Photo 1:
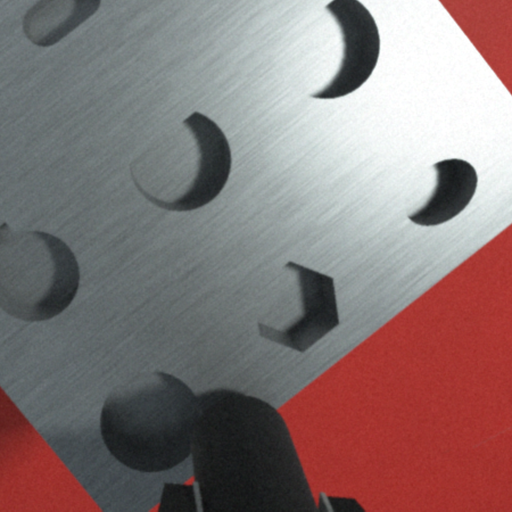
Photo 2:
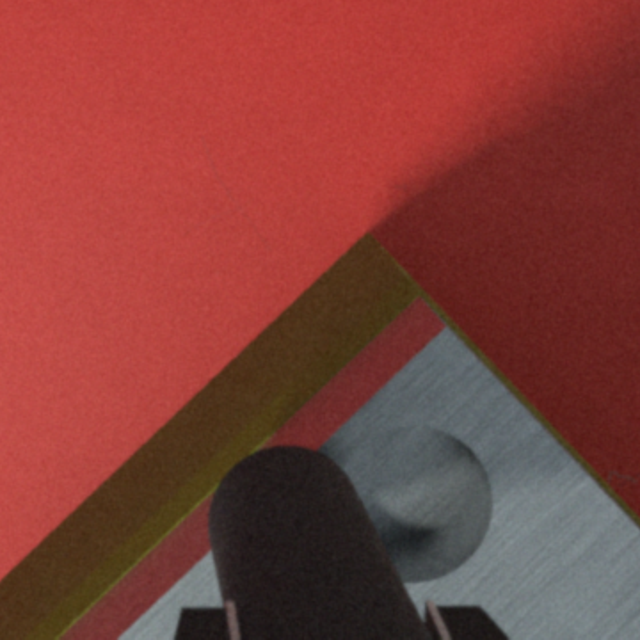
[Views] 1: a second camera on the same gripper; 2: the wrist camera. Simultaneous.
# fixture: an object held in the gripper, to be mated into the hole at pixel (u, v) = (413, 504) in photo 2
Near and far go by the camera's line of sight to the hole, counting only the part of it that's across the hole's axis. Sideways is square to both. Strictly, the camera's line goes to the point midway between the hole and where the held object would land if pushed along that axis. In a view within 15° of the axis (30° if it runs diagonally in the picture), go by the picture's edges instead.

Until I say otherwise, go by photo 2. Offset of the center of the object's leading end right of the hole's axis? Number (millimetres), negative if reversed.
-22.9
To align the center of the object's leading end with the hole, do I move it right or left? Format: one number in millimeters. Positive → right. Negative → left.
22.9
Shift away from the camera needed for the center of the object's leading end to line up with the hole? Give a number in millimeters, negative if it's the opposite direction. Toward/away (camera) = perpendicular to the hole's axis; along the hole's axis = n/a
9.9
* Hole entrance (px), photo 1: (151, 421)
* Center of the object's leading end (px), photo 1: (240, 444)
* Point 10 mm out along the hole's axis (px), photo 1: (152, 438)
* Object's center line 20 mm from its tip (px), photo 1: (249, 482)
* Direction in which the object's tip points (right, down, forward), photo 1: [0.01, -0.03, 1.00]
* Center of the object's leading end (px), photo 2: (285, 522)
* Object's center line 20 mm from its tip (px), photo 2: (305, 579)
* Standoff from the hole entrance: 7.9 mm
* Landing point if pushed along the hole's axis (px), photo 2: (279, 501)
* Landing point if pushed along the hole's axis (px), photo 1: (236, 431)
